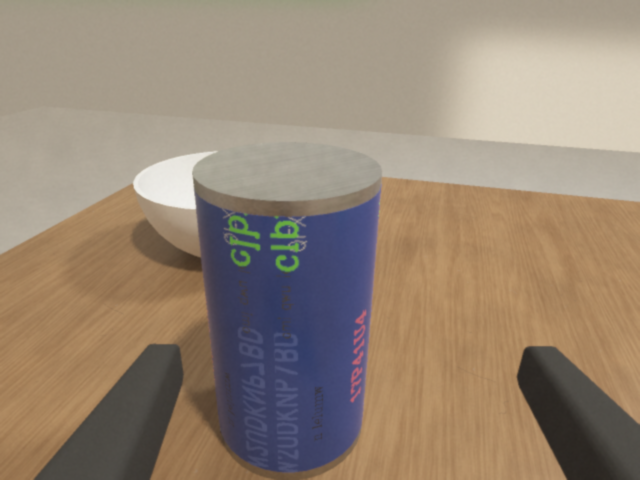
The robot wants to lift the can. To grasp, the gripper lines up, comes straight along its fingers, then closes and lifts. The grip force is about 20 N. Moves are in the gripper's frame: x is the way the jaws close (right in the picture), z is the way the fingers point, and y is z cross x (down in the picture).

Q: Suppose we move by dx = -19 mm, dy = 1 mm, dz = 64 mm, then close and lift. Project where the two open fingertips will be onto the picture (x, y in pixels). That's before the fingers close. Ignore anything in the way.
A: (173, 241) and (398, 243)

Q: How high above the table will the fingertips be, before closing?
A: 96 mm

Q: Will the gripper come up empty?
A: No.

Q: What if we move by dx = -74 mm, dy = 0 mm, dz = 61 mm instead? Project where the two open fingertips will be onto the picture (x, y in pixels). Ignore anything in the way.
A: (14, 242) and (245, 245)

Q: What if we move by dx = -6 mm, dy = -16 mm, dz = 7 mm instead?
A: (155, 287) and (495, 290)

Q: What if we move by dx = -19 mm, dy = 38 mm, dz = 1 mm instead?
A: (129, 465) and (422, 466)

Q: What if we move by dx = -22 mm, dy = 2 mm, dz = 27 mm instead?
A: (130, 304) and (408, 306)

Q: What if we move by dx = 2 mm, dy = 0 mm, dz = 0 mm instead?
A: (190, 361) and (527, 363)

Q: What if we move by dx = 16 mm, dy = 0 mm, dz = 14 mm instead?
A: (255, 325) and (557, 327)

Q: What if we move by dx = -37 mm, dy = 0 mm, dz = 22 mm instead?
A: (67, 307) and (358, 309)
